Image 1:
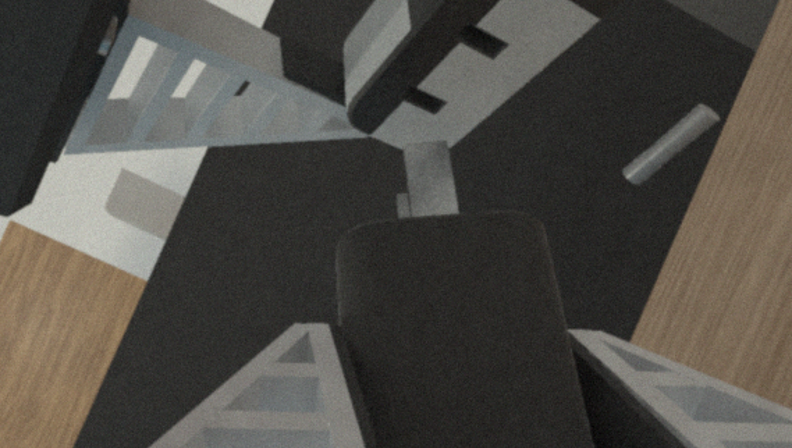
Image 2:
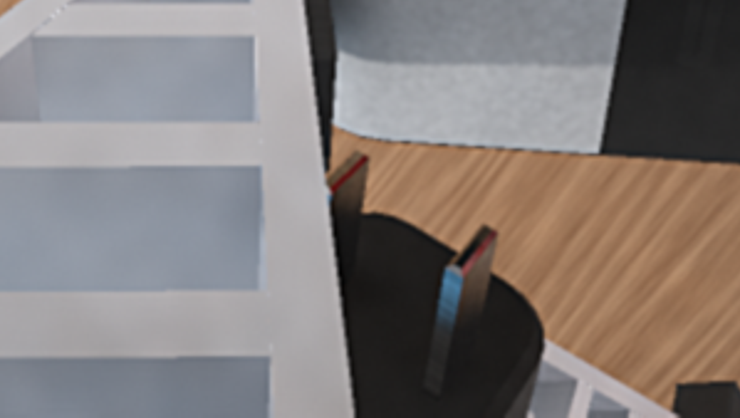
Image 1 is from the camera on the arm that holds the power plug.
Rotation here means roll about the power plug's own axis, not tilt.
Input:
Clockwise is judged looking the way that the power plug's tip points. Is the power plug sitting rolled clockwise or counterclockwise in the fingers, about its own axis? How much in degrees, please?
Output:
Counterclockwise, 10 degrees
